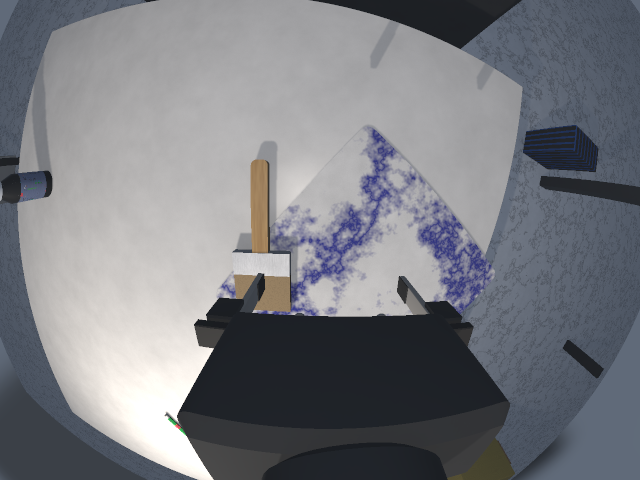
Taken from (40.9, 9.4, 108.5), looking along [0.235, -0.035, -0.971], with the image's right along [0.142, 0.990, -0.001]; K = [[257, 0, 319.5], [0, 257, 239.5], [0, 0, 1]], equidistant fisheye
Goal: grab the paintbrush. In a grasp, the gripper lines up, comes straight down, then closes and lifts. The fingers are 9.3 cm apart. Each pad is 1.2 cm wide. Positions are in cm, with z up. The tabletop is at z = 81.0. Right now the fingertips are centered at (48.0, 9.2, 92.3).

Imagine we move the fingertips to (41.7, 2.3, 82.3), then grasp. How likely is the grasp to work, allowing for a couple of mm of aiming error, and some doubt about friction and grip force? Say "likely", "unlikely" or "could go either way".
could go either way
